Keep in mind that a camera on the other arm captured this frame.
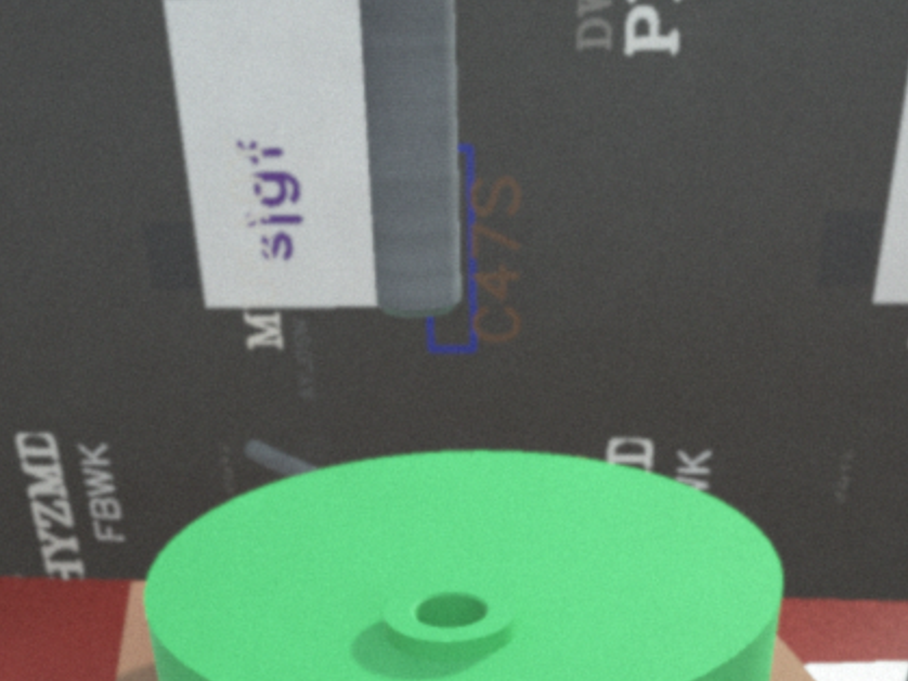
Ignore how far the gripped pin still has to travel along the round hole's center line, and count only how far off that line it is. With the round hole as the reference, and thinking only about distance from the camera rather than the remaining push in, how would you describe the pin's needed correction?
Further from the camera
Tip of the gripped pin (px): (418, 309)
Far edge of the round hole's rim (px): (449, 593)
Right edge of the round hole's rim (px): (486, 607)
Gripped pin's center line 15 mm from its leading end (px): (413, 169)
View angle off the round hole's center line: 63 degrees
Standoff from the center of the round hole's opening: 0.041 m
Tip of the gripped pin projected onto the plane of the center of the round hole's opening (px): (432, 621)
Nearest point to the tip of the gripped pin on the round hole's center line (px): (439, 302)
